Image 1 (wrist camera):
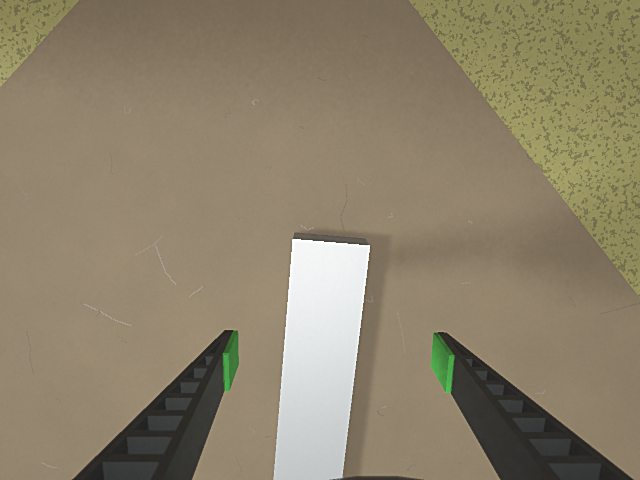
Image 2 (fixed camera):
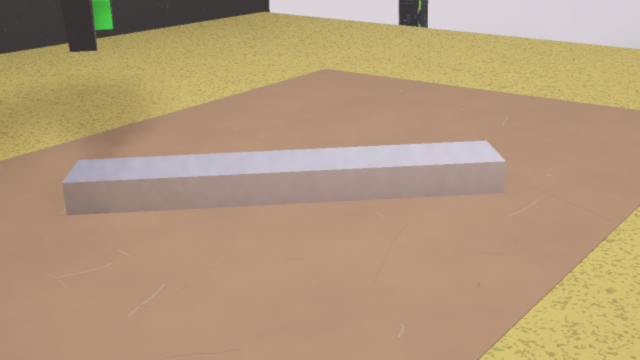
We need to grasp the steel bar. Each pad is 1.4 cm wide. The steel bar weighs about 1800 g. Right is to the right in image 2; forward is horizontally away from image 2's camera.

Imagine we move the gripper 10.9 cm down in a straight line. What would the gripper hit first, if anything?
The table
